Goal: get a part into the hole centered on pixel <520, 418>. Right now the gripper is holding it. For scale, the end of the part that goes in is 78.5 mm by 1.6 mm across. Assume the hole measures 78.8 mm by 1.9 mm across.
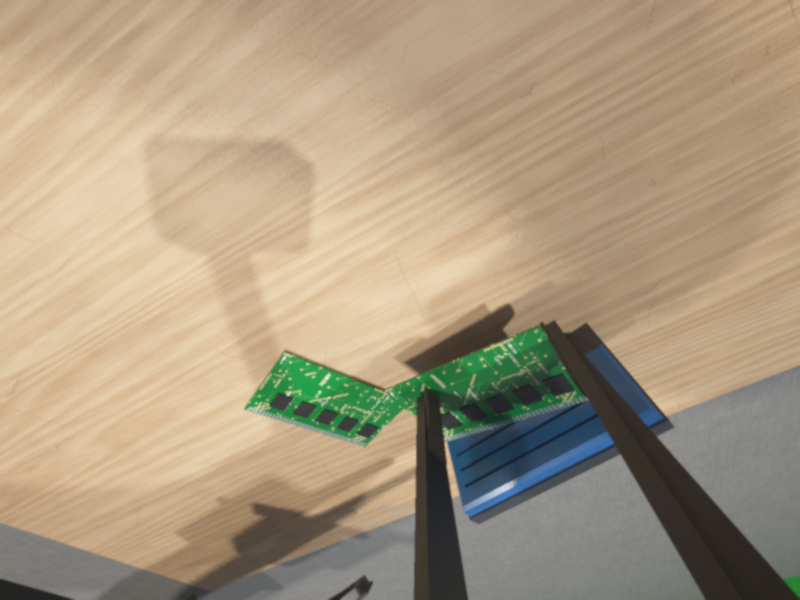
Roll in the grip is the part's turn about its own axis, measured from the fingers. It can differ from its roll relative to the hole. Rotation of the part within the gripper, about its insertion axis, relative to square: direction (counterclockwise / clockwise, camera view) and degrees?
clockwise, 11°
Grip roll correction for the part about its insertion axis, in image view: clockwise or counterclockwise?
counterclockwise
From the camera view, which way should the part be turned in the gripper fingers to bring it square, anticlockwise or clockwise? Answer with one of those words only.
anticlockwise
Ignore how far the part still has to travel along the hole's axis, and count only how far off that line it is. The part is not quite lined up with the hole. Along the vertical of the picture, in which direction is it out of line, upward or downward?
Downward
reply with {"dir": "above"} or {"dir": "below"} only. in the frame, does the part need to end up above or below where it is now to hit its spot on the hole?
{"dir": "above"}
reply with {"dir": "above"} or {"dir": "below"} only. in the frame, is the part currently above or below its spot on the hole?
{"dir": "below"}
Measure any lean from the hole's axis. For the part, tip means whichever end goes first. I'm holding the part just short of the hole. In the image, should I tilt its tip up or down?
Up
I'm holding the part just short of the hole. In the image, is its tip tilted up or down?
Down
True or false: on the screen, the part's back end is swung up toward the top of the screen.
True
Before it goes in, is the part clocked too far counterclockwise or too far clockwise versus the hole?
clockwise
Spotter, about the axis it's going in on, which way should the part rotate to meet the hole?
Counterclockwise
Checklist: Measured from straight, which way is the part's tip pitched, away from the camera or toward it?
The tip is pitched 5° toward the camera.
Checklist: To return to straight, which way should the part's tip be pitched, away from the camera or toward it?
The tip should be pitched 5° away from the camera.
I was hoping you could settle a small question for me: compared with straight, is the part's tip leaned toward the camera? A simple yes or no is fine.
Yes
